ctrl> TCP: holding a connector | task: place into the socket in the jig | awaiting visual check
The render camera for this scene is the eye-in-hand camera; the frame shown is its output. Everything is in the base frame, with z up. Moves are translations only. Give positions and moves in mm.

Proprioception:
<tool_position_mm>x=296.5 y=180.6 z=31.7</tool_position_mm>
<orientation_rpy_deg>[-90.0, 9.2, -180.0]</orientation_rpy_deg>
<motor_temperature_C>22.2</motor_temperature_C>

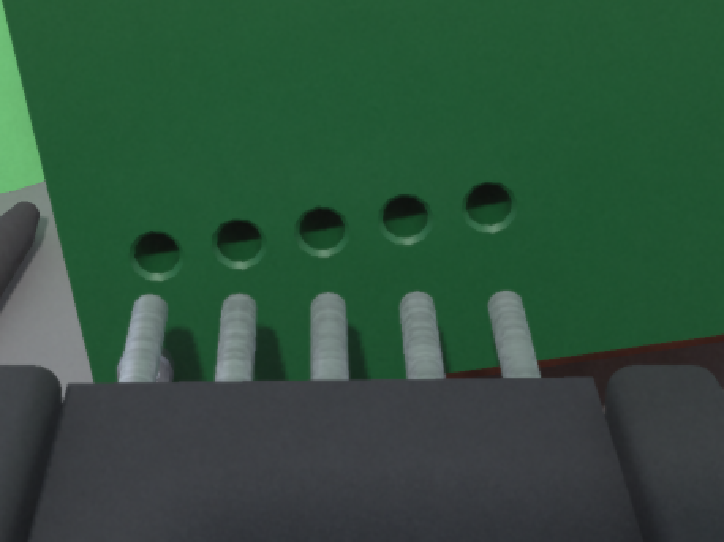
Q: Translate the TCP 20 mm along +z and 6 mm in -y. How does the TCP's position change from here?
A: x=0.0 y=-6.0 z=20.0
